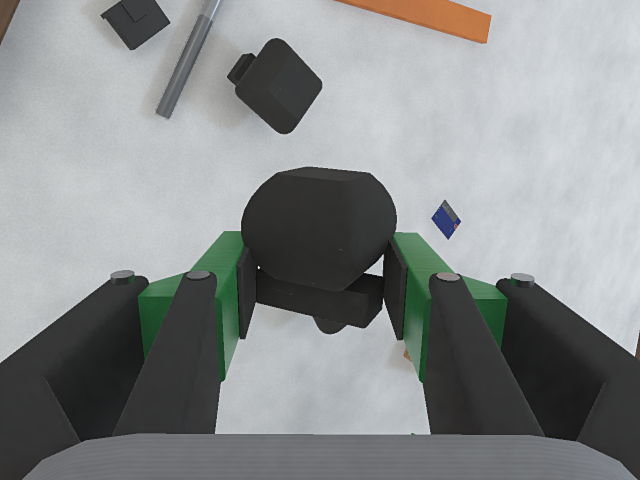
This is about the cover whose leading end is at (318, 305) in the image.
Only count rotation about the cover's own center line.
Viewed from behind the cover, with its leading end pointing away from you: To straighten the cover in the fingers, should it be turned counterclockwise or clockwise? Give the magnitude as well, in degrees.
26° counterclockwise
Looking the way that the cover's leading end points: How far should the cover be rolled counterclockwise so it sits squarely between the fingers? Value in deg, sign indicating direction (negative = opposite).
26
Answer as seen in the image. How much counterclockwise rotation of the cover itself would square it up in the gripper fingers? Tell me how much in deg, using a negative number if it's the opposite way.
26
